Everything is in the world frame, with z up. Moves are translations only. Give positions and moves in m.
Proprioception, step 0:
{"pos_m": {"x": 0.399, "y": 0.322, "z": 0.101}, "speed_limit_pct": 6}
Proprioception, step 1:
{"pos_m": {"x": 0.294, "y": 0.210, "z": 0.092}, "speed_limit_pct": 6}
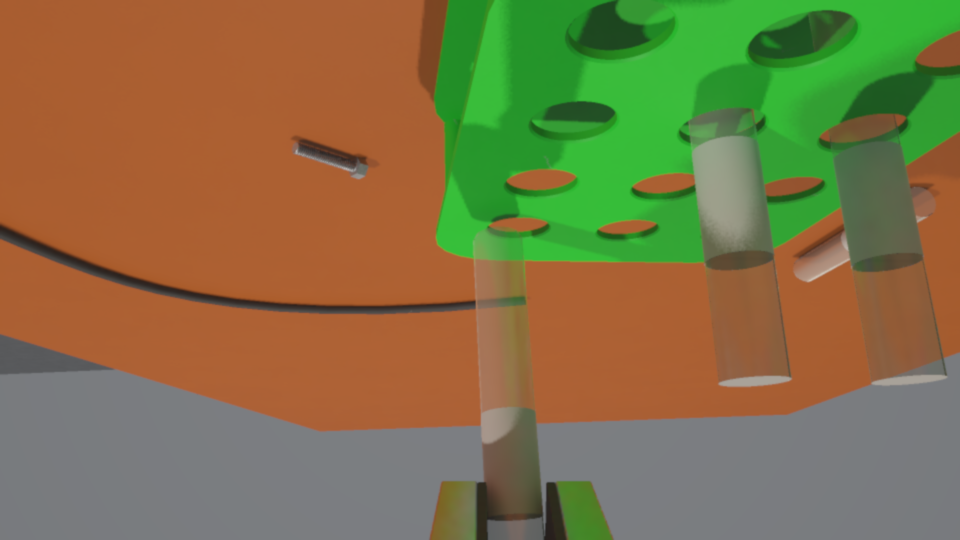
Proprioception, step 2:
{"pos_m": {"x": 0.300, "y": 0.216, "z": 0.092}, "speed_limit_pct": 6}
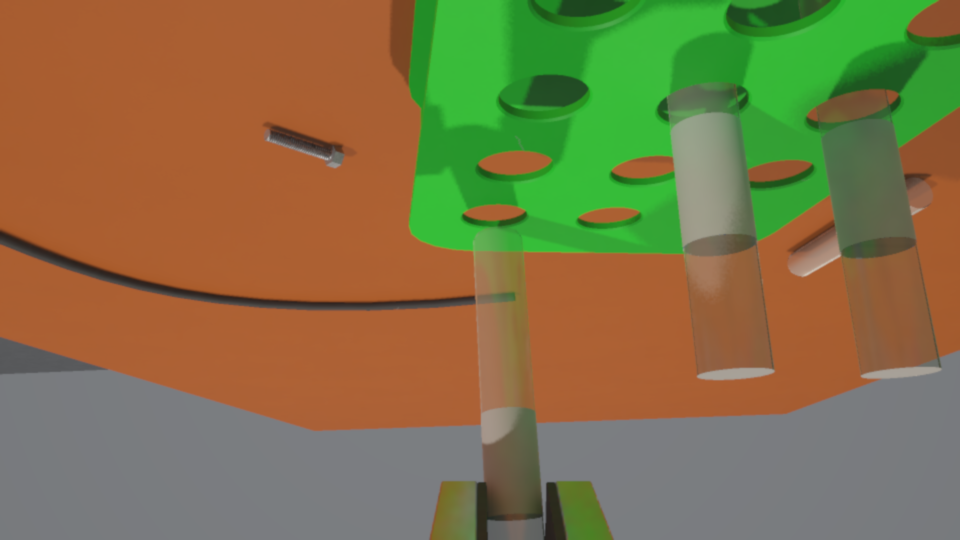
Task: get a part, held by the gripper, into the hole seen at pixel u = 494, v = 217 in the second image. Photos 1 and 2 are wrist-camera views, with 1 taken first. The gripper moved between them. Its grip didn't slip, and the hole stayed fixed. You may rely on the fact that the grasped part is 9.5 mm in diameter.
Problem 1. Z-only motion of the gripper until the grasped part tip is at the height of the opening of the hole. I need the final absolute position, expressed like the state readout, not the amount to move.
{"x": 0.300, "y": 0.216, "z": 0.088}
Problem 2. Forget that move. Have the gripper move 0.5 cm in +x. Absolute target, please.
{"x": 0.305, "y": 0.216, "z": 0.092}
